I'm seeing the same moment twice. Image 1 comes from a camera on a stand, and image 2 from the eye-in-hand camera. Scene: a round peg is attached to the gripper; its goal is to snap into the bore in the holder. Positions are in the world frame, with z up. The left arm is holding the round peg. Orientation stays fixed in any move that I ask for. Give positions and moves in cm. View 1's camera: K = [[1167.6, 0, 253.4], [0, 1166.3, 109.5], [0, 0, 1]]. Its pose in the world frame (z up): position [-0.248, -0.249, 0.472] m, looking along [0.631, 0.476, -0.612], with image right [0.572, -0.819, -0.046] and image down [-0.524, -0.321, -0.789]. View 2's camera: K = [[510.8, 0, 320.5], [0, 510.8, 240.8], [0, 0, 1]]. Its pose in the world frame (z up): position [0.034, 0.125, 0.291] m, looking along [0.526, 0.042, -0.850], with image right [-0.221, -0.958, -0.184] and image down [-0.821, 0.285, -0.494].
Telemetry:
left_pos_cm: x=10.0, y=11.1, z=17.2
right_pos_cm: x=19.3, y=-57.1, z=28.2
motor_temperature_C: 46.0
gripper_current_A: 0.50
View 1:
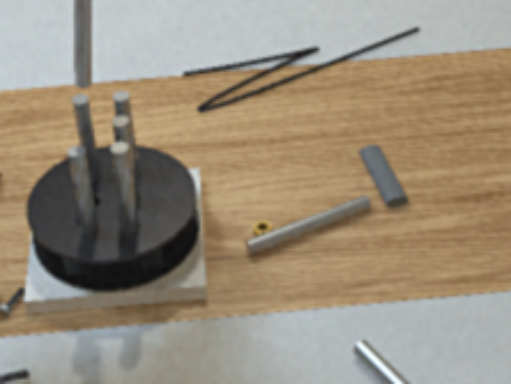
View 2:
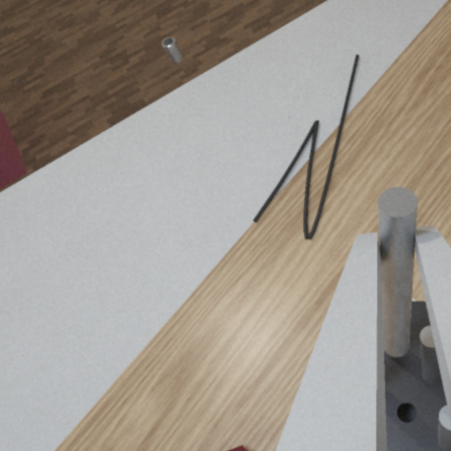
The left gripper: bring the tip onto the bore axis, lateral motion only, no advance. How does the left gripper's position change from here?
x=-0.7, y=0.2, z=0.0
